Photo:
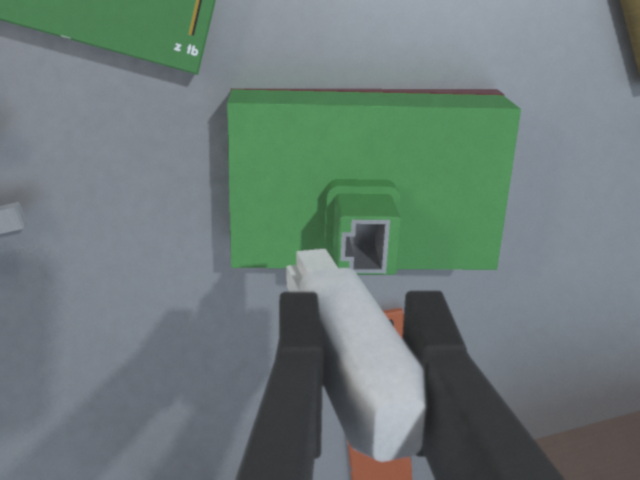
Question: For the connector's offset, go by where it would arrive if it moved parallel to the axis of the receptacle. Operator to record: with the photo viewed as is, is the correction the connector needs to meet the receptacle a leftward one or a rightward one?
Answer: Rightward
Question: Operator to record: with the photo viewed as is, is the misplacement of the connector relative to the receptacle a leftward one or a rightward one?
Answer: Leftward
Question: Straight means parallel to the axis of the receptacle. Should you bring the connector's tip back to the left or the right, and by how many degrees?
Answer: The right, 12°
